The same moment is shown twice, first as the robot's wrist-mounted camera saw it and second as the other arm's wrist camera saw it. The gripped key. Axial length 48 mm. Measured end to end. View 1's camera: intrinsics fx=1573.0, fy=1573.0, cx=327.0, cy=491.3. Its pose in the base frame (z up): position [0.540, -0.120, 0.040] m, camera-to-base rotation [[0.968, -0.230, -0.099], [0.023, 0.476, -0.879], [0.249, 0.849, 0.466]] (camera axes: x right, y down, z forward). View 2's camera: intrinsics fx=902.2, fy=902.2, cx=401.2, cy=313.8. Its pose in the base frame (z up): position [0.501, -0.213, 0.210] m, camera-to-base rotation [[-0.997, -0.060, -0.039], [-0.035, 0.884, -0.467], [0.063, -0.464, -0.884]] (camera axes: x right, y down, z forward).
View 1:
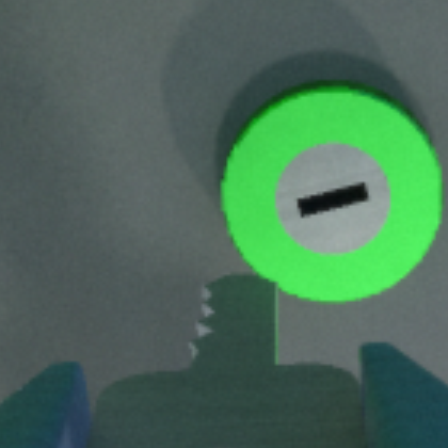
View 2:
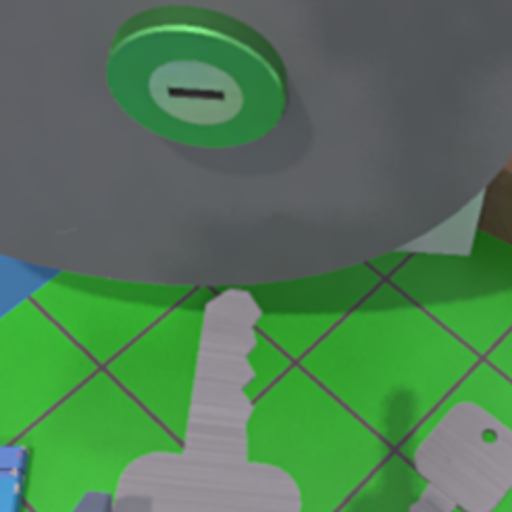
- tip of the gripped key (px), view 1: [238, 282]
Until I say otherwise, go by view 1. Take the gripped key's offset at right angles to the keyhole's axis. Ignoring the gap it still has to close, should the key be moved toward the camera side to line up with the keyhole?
No
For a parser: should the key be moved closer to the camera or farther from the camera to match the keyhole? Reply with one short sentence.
It should be moved farther from the camera.
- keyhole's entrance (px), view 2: [196, 93]
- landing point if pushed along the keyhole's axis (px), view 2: [262, 116]
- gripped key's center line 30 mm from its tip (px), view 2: [210, 498]
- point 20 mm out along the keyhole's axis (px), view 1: [337, 255]
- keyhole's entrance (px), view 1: [332, 199]
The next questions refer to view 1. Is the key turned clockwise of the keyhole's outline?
Yes.
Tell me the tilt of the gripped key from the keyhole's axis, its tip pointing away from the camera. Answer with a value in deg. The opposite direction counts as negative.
0.0
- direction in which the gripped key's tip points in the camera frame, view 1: [-0.02, -0.48, 0.88]
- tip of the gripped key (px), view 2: [238, 293]
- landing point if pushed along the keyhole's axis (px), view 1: [245, 187]
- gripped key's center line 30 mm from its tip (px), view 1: [229, 405]
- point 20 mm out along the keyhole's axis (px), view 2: [176, 199]
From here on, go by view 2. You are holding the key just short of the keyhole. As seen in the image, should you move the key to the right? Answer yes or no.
No
